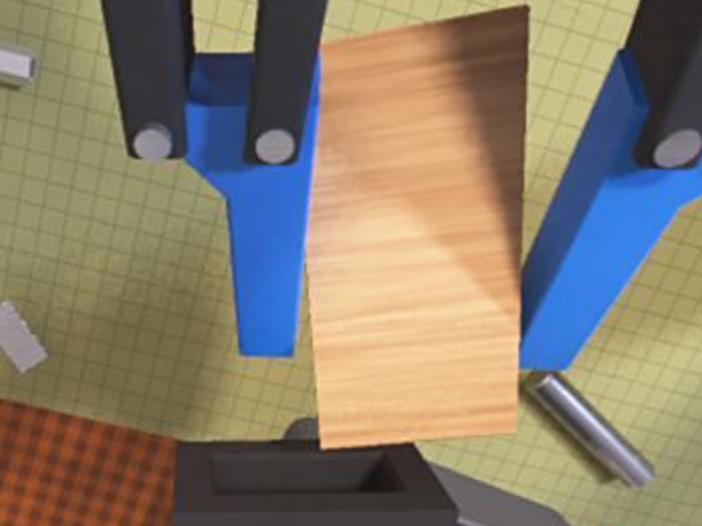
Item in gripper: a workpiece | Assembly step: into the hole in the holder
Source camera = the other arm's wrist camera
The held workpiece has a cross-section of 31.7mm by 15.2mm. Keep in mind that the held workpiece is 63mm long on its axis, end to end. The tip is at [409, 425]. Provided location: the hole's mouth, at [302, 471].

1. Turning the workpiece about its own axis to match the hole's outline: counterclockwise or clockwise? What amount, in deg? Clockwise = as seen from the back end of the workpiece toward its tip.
counterclockwise, 6°

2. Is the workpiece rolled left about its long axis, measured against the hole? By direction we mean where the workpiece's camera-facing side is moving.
yes

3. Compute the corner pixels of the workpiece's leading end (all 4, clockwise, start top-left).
[320, 417], [491, 402], [512, 434], [323, 449]

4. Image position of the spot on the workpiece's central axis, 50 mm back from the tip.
[401, 125]

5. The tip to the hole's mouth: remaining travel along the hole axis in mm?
9.7 mm

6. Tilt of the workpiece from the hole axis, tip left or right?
right

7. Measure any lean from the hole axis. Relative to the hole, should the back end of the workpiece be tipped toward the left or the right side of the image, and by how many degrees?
Toward the right side, 7 degrees

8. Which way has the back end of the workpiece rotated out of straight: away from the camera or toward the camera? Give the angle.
Toward the camera, 2°

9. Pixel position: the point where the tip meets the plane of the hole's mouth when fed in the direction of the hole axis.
[404, 474]

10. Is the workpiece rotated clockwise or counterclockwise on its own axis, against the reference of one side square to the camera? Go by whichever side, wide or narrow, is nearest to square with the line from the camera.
counterclockwise

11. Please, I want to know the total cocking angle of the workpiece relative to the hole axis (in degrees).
7°
